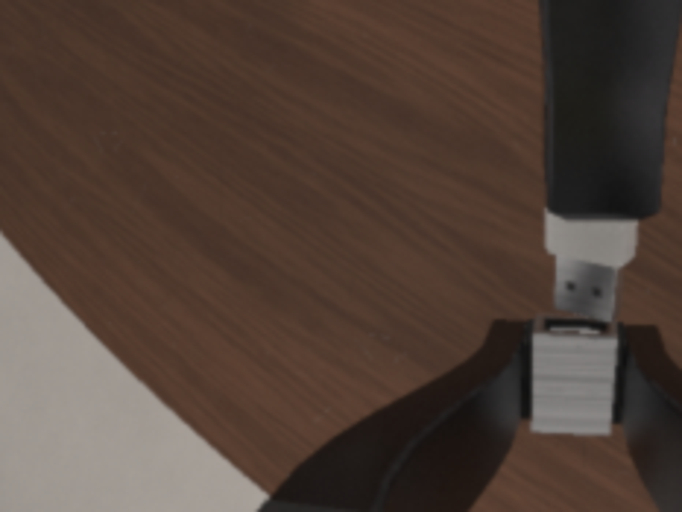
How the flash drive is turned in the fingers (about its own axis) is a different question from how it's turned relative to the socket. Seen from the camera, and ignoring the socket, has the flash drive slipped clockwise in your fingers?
Yes

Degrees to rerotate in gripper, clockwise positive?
-28°

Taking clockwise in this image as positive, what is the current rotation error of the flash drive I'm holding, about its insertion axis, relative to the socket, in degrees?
+24°

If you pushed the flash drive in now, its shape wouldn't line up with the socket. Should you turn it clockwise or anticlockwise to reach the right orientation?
Turn it anticlockwise.

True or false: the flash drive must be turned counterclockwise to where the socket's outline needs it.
True

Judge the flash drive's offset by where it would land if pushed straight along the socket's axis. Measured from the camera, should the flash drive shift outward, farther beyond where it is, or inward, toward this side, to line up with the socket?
Outward

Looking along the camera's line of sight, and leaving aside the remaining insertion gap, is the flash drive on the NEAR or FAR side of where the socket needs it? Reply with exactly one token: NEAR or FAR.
NEAR

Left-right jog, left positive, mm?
2.3 mm
